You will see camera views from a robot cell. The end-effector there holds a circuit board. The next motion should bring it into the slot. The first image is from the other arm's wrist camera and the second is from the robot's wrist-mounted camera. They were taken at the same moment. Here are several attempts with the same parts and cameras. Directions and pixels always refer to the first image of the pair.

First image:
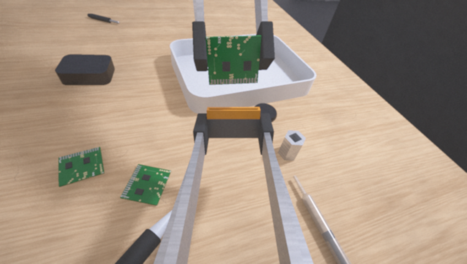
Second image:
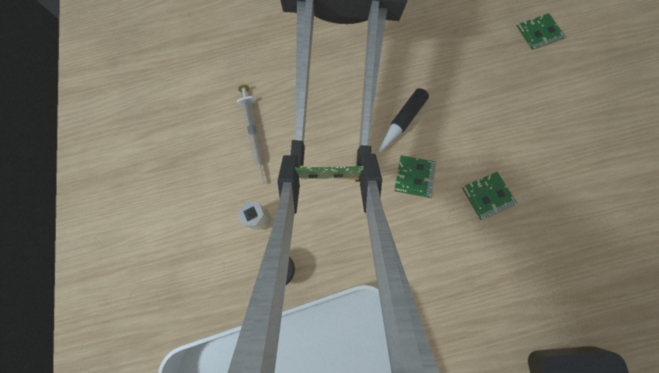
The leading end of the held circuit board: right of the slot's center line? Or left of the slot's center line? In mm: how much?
0.0 mm
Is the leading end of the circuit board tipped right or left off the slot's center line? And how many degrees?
0 degrees
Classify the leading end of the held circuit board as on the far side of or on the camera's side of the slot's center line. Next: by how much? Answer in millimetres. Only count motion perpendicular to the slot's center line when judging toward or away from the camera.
Far side, 2.5 mm
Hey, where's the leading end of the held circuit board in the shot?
(233, 83)
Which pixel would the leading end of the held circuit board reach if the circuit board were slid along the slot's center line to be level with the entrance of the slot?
(233, 107)

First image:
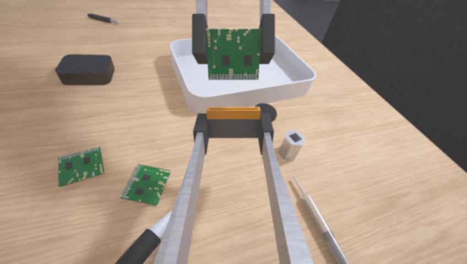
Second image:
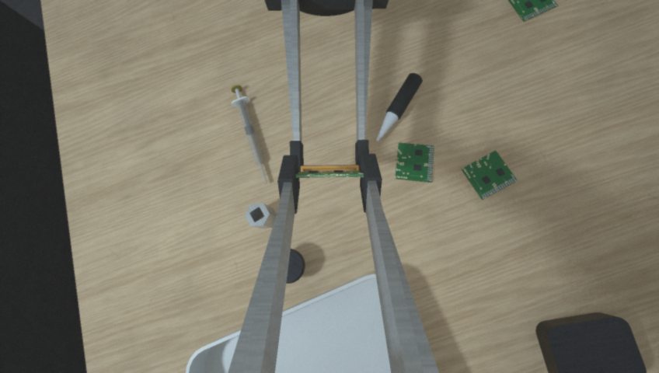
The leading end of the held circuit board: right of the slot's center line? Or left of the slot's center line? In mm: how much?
0.0 mm
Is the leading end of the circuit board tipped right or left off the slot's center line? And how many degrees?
0 degrees
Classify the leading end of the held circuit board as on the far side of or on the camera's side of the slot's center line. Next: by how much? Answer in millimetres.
0.0 mm
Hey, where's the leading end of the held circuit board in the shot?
(233, 79)
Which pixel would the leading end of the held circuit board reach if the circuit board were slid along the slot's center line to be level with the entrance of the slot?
(233, 108)
